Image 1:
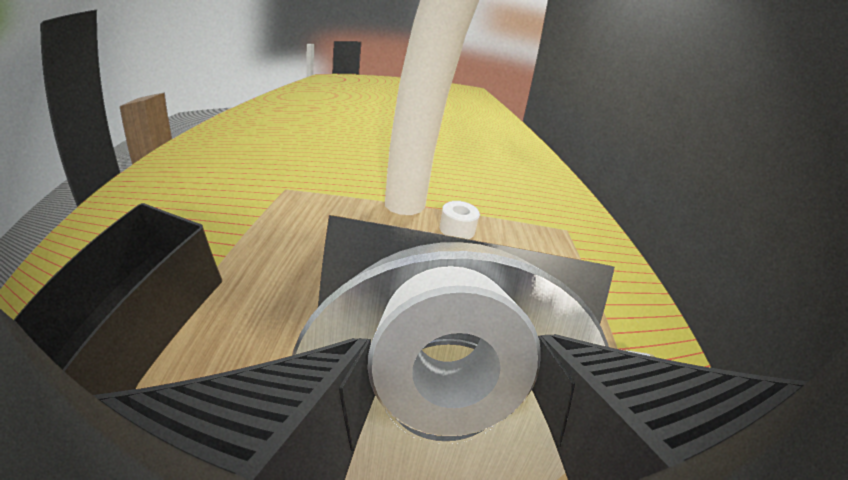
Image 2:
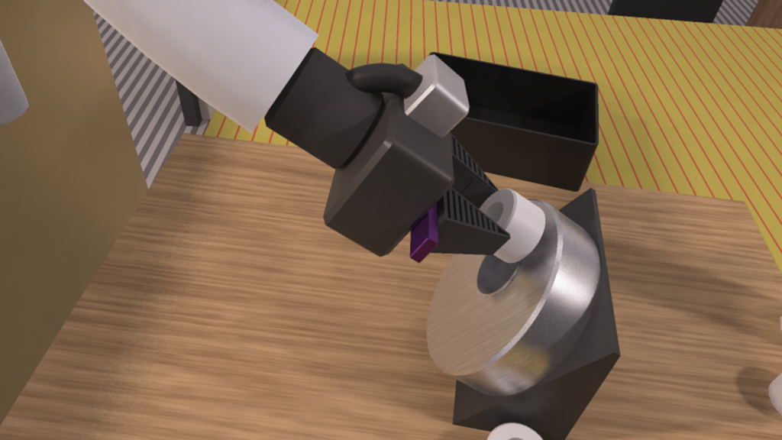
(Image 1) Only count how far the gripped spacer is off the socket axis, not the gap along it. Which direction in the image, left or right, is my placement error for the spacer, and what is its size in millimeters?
Right, 1.1 mm

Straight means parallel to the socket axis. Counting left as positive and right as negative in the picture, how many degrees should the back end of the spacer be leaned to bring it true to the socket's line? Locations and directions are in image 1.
3°

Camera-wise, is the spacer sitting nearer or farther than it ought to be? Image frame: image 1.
nearer
